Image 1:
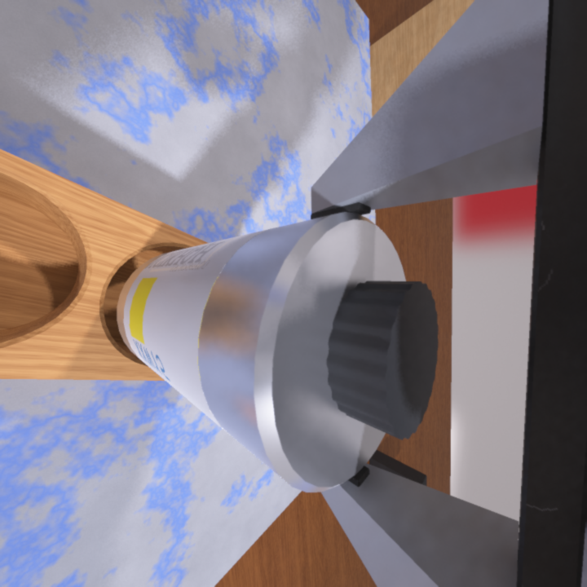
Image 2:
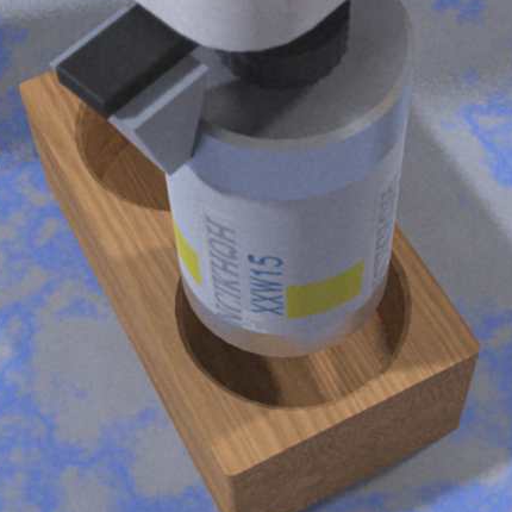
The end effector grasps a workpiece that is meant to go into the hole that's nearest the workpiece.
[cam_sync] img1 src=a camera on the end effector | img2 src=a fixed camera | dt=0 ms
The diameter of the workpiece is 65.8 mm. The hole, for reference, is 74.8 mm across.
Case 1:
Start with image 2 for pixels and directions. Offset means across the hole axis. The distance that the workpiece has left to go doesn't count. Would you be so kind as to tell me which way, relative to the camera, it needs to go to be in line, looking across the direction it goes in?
Toward the camera
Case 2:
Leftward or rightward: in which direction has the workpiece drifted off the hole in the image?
Leftward
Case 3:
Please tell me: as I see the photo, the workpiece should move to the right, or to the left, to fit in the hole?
To the right
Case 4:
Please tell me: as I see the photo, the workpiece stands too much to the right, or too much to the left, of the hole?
Too much to the left
